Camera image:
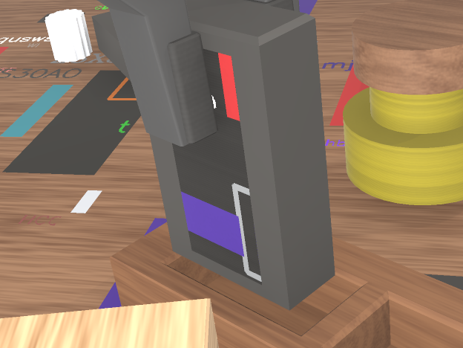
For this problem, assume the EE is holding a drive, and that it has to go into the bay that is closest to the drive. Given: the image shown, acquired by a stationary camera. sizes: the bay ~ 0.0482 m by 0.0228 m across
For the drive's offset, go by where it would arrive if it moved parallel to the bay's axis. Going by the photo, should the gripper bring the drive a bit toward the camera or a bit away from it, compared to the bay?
A bit toward the camera, 1.2 mm.
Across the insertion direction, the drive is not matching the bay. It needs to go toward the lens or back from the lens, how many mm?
Toward the lens, 1.2 mm.
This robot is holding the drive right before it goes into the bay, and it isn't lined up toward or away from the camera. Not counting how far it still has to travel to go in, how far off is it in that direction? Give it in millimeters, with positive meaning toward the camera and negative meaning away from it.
-1.2 mm
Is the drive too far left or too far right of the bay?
left
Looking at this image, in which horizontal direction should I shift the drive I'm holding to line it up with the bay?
To the right.
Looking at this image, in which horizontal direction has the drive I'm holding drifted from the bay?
To the left.
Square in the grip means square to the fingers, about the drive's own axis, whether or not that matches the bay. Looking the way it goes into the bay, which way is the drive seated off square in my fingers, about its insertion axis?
Counterclockwise
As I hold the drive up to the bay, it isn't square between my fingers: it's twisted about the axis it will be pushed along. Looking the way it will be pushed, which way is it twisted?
Counterclockwise
